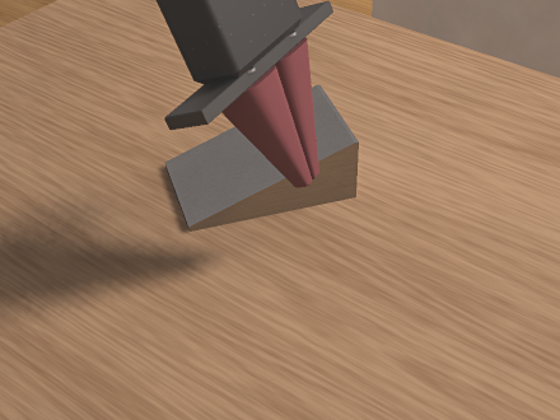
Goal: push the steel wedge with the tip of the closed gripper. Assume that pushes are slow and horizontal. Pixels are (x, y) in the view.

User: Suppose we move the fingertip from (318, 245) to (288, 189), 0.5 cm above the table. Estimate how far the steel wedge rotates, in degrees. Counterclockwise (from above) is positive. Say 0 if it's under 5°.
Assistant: 0

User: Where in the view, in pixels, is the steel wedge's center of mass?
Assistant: (280, 159)
